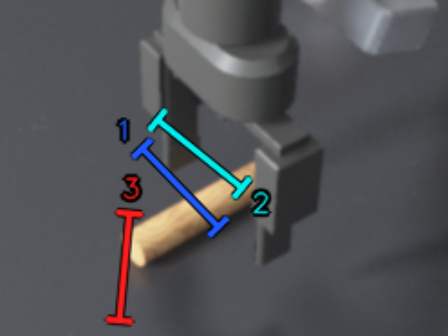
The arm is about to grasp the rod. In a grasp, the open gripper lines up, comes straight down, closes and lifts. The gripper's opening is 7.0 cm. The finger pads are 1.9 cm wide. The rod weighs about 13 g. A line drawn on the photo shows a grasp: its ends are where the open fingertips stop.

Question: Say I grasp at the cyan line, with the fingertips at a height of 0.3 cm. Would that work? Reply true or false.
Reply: false
